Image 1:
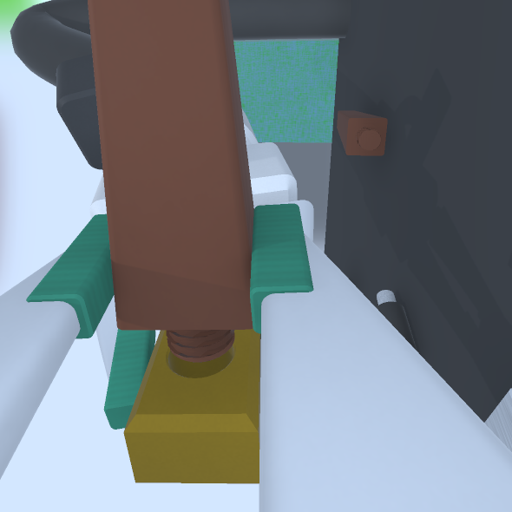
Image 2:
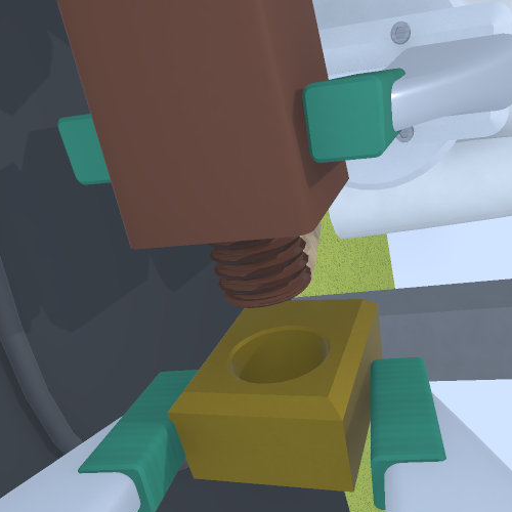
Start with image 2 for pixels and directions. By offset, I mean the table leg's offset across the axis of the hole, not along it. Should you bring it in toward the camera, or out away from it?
In toward the camera
